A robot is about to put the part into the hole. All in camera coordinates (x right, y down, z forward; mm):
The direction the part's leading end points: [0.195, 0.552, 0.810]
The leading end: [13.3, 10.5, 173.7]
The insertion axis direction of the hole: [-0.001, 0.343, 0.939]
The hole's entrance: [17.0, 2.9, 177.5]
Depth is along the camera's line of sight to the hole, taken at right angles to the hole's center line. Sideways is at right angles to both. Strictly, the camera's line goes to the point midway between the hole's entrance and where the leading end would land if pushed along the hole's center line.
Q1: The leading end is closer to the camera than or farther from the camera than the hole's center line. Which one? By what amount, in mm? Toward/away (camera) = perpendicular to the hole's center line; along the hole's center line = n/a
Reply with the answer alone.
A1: 9.2 mm closer
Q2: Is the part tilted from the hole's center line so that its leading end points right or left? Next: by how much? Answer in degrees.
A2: 15 degrees right
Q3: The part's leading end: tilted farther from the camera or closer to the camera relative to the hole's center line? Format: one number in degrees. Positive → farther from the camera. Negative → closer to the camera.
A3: -11
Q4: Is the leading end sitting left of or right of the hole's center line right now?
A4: left
